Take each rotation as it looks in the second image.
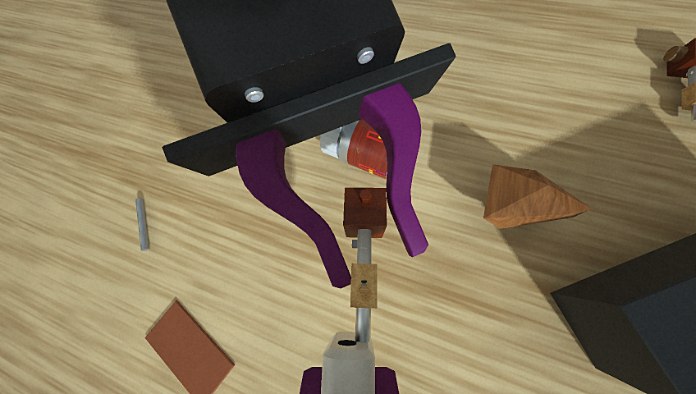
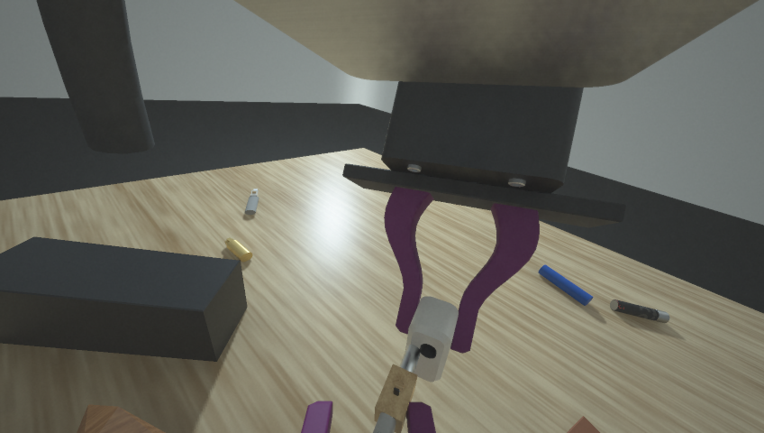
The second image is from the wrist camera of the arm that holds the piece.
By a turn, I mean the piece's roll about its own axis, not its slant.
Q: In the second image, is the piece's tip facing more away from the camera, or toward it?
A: away
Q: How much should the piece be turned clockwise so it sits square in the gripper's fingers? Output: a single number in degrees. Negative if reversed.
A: +1
